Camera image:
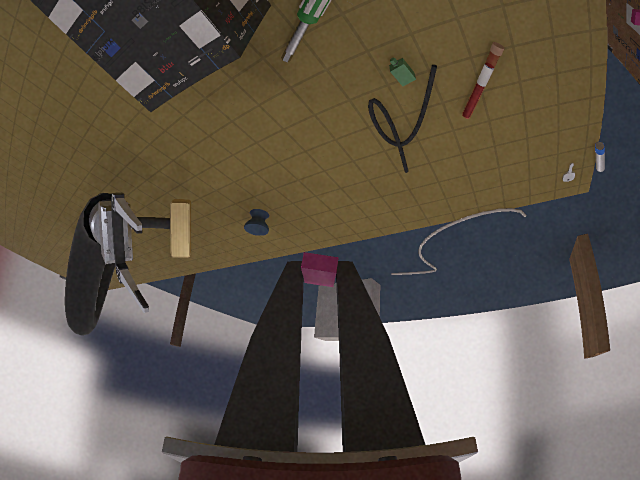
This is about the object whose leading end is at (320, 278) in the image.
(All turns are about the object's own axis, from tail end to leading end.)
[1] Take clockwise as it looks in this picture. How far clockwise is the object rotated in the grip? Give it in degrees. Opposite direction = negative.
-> 9
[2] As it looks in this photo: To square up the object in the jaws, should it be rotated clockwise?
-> No
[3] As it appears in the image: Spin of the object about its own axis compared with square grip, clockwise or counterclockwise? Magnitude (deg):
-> Clockwise, 9°
